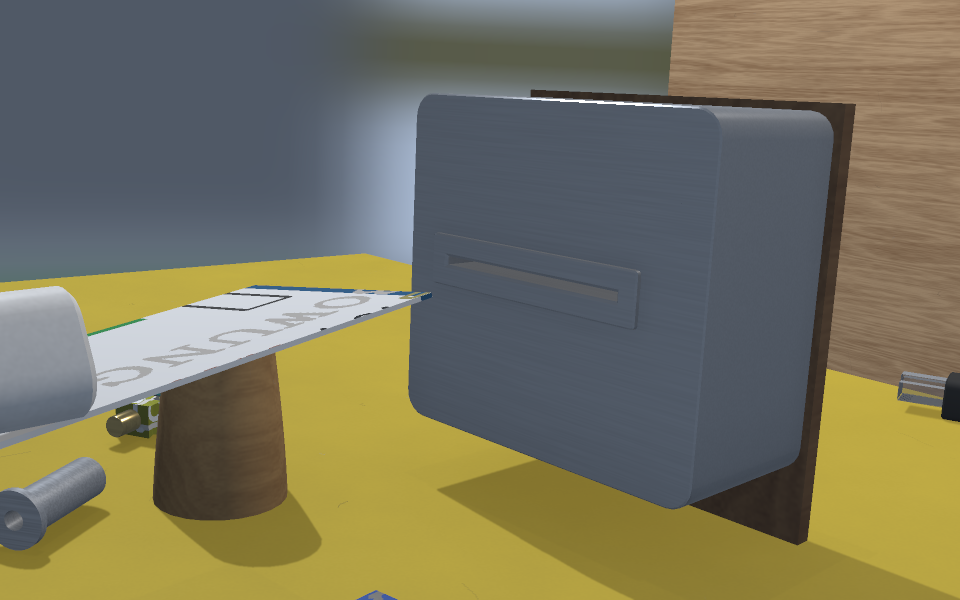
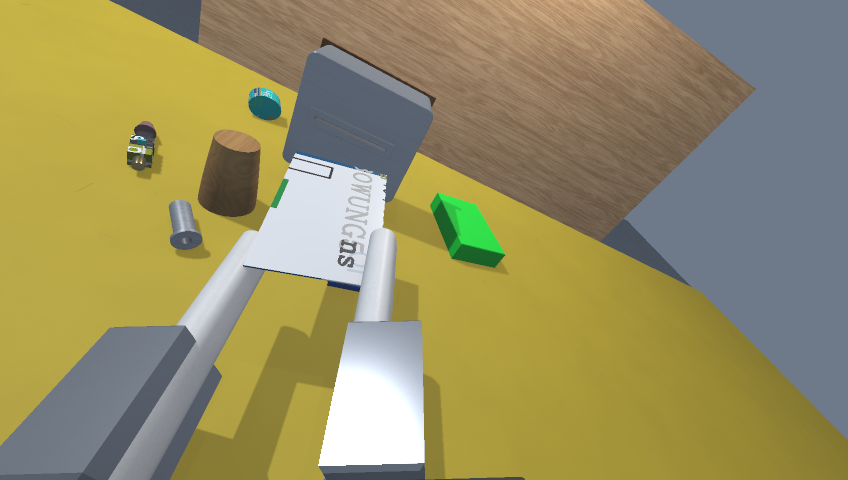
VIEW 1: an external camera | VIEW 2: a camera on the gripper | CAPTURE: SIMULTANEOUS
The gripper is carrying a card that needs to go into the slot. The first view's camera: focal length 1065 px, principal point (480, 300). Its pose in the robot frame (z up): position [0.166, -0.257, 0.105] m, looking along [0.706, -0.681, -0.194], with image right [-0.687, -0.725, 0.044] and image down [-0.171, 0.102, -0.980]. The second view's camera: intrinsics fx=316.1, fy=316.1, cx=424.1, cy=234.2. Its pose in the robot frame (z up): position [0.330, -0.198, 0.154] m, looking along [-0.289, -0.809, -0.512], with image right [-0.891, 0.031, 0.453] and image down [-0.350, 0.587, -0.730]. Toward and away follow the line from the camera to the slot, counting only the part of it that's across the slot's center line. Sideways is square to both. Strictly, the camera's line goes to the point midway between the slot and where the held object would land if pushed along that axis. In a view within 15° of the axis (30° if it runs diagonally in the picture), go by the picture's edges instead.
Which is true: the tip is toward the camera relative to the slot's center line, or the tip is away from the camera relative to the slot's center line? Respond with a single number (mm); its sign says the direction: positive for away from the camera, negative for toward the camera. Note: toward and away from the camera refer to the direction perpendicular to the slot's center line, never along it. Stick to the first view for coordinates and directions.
-3.6

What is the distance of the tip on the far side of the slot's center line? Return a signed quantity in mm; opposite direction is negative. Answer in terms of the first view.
-3.6

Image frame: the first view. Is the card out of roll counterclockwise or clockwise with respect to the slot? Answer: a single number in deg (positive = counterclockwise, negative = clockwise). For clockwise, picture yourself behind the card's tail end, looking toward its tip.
+7

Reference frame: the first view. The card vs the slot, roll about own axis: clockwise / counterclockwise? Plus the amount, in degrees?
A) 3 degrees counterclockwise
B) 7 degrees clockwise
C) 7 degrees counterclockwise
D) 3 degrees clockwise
C

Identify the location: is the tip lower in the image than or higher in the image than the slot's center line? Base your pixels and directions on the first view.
Higher

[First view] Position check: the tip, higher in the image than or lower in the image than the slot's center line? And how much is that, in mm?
Higher, 2.1 mm

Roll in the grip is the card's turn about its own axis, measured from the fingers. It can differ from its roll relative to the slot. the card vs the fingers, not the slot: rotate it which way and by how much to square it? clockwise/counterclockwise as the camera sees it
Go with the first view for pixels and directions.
counterclockwise, 20°

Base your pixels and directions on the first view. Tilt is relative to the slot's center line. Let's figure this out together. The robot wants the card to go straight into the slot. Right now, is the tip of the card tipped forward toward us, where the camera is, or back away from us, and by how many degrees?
Back away from us, 3 degrees.

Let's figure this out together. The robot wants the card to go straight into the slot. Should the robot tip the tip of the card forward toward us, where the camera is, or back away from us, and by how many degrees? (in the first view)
Forward toward us, 3 degrees.
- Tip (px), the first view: (336, 290)
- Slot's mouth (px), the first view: (524, 277)
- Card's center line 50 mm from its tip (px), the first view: (104, 363)
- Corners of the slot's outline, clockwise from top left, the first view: (447, 256), (614, 292), (614, 301), (447, 264)
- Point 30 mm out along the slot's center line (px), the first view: (427, 289)
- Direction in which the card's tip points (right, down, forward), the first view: [0.67, -0.25, 0.70]
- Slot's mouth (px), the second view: (351, 135)
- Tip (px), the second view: (343, 163)
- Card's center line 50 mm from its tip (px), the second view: (329, 219)
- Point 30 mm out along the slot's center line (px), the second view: (344, 149)
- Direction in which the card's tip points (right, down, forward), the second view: [-0.04, -0.71, 0.71]
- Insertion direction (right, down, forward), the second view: [-0.03, -0.59, 0.81]
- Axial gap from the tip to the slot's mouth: 56.5 mm
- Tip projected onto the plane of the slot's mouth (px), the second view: (356, 133)
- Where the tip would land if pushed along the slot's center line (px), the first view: (534, 267)
